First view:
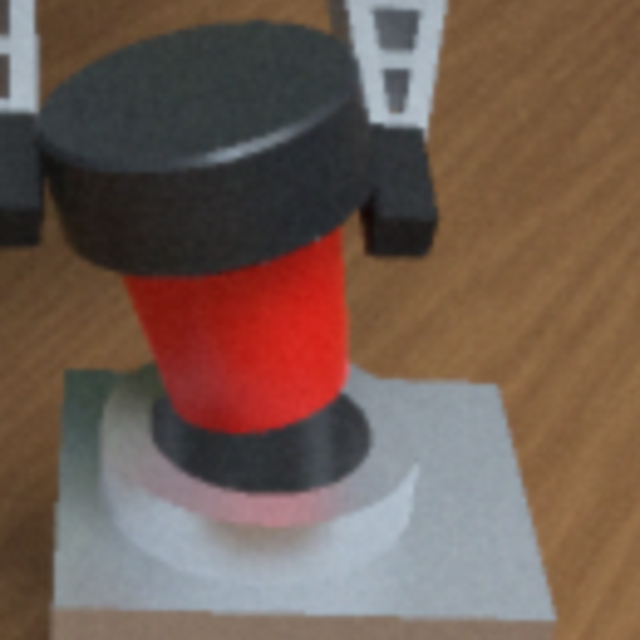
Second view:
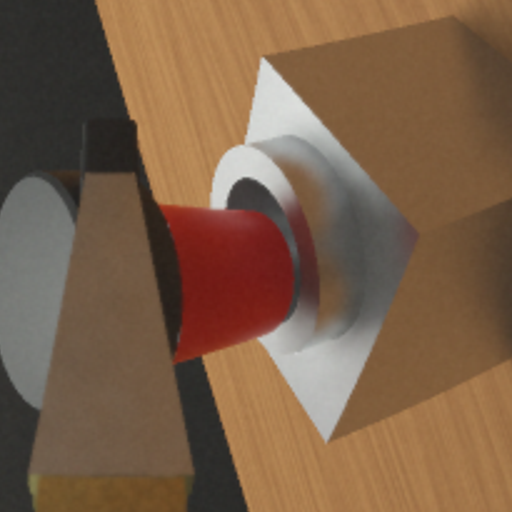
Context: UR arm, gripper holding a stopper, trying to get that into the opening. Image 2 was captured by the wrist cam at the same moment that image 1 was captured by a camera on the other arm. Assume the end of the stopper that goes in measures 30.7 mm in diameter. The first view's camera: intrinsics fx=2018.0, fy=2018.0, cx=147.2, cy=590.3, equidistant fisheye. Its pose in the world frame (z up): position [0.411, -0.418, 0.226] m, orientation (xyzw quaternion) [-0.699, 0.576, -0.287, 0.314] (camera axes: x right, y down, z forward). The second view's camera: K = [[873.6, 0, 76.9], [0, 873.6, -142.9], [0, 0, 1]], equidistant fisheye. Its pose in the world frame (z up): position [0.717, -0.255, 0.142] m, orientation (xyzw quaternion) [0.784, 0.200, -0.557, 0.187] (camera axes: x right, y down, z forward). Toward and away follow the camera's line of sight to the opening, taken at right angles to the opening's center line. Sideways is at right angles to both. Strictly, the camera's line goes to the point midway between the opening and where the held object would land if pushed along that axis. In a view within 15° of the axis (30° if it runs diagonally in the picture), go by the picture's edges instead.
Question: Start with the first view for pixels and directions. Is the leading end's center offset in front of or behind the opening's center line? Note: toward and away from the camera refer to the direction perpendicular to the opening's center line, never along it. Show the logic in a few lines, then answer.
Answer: The first view: leading end at (259, 379), opening at (260, 427)
The second view: leading end at (252, 274), opening at (259, 251)
Let g be the gap along the axis, d the offset away from the first view's camera, and s the offset to the right in the first view
s ≈ -0.8 mm
In the first view it looks 6.7 mm out along the axis: 0.82 g + 0.57 d = 6.7
In the second view it looks 2.6 mm out along the axis: 0.9 g - 0.23 d + 0.37 s = 2.6
Solving: g = 4.5 mm, d = 5.2 mm
=> Behind
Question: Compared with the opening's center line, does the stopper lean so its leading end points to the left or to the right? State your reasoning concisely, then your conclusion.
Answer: Leading end at (259, 379)
30 mm back along its center line: (218, 193)
If it were straight, that would be at (275, 192)
The difference has a component of 56.8 px to the left
At about 7.56 px/mm, that's 56.8 / 7.56 = 7.5 mm
Its rear end leans asin(7.5 / 30) = 14° that way, so its leading end points to the right
=> Right
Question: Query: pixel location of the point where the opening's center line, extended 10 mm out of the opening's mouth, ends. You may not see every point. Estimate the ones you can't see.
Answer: (266, 368)
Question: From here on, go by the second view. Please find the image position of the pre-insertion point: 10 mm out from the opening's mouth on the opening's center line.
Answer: (215, 263)
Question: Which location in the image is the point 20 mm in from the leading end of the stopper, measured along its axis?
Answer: (164, 284)
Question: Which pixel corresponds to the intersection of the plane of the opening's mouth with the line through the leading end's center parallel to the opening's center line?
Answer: (272, 268)
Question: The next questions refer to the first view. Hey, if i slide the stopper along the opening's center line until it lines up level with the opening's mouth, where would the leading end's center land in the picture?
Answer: (257, 406)
